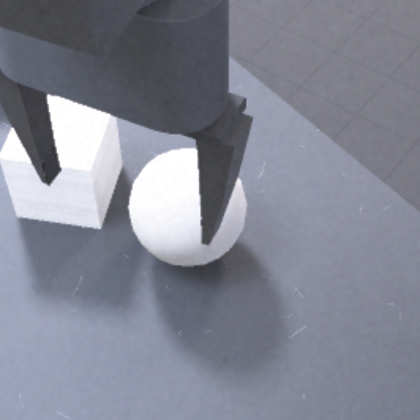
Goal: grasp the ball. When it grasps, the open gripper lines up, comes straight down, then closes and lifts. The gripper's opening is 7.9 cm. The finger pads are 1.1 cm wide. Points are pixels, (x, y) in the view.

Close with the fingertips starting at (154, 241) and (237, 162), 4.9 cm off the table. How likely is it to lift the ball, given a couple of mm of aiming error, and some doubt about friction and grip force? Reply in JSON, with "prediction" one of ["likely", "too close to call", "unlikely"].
{"prediction": "too close to call"}
